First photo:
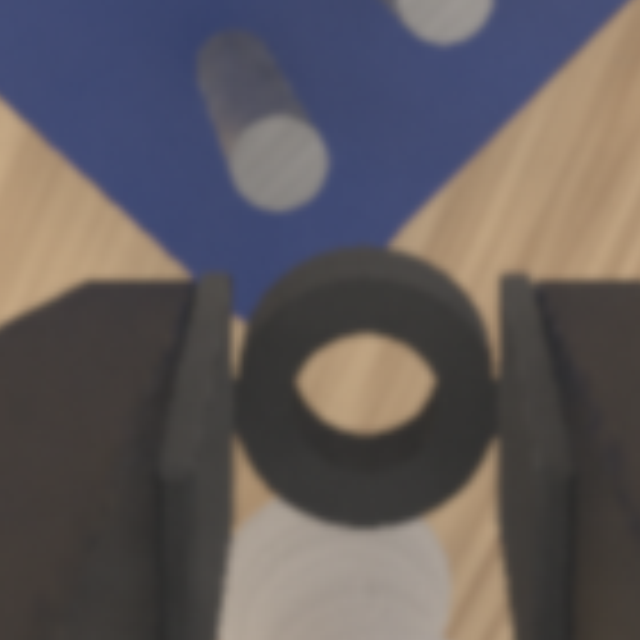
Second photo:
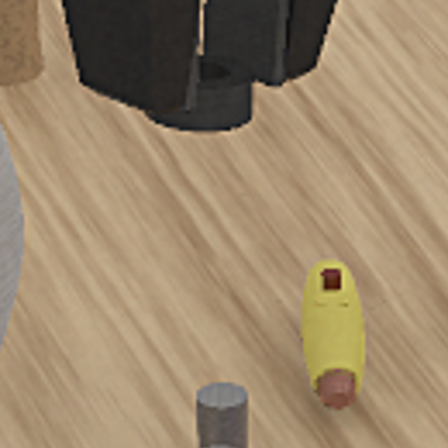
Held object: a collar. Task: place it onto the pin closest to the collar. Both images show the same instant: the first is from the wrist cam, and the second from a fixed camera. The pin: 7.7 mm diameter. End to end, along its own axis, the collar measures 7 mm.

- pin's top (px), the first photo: x=279, y=163
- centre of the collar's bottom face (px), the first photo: x=365, y=366
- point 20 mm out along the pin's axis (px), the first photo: x=306, y=221
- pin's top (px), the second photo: x=221, y=394
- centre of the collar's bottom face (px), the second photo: x=198, y=115
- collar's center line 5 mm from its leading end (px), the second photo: x=199, y=82
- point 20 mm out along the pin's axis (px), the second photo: x=219, y=277
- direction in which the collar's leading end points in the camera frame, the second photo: [-0.06, 0.92, 0.39]
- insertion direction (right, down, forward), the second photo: [0.00, 0.86, 0.51]
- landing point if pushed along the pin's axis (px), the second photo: x=205, y=390
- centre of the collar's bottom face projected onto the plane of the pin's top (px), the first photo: x=288, y=197
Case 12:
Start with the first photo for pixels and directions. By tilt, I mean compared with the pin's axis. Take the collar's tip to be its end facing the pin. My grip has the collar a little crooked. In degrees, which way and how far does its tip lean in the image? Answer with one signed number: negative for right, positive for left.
-8°
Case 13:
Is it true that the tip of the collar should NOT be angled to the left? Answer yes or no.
no
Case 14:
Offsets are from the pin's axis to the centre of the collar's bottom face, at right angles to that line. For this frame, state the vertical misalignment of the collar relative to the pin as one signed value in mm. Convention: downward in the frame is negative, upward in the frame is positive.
-3 mm
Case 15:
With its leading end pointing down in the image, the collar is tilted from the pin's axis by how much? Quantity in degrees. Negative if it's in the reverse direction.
-2
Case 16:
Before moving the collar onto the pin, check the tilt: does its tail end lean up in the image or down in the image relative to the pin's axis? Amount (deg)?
2° down
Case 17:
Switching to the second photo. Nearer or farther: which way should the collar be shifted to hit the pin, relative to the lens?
Nearer
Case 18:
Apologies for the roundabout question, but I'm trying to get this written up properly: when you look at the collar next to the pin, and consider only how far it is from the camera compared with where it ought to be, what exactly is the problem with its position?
It's too far from the camera
